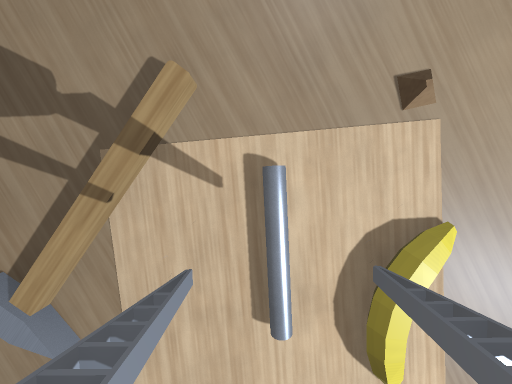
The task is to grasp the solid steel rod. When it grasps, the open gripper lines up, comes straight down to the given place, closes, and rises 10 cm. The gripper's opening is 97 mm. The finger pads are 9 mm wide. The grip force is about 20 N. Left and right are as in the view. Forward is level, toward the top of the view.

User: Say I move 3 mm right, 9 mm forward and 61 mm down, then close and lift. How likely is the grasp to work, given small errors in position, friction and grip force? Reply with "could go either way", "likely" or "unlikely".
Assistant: unlikely

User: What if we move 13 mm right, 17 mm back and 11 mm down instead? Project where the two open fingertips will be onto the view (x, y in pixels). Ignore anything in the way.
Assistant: [221, 296] and [385, 293]

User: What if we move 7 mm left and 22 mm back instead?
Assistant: [180, 315] and [358, 312]

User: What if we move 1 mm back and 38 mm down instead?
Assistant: [209, 253] and [345, 250]

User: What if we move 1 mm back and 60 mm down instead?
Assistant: [215, 244] and [335, 241]
